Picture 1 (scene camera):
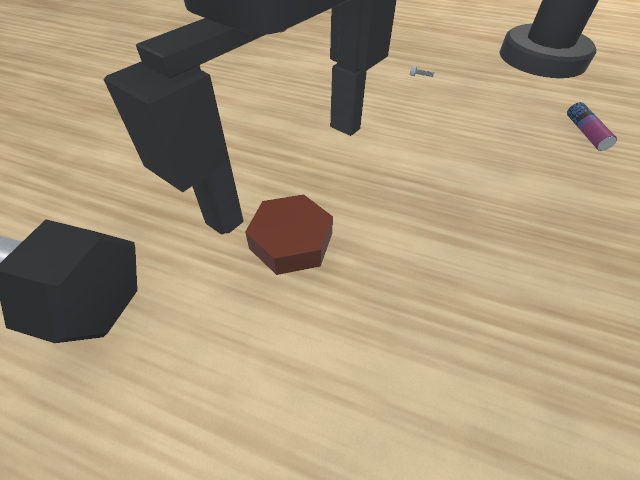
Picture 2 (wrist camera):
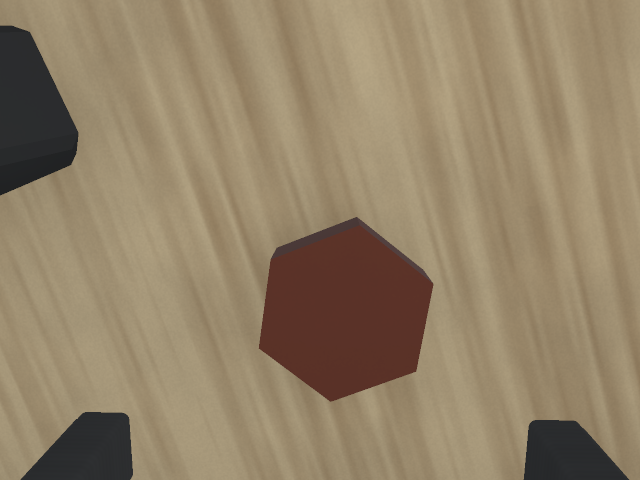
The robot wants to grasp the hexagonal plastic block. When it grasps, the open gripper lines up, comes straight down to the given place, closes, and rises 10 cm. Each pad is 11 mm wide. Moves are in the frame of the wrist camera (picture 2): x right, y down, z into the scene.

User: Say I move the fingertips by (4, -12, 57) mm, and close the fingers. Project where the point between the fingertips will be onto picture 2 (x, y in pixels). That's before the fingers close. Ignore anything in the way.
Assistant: (337, 332)

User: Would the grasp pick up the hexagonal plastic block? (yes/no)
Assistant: yes

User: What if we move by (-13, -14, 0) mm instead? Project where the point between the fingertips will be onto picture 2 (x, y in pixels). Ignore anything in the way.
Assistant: (259, 376)

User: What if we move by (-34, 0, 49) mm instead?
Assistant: (208, 379)
